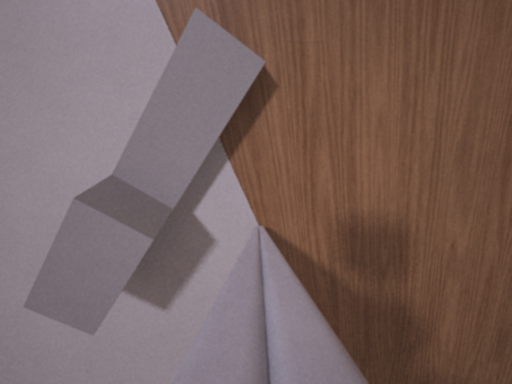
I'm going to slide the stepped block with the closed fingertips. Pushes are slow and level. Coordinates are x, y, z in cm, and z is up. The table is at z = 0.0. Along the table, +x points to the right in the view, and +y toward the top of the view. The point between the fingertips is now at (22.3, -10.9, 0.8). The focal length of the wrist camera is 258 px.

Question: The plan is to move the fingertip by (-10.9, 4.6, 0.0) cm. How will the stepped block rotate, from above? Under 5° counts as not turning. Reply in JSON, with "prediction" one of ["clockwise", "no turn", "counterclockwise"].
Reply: {"prediction": "counterclockwise"}

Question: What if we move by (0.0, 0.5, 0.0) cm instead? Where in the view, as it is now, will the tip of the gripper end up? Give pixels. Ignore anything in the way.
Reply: (258, 226)

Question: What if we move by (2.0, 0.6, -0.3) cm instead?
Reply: (289, 223)
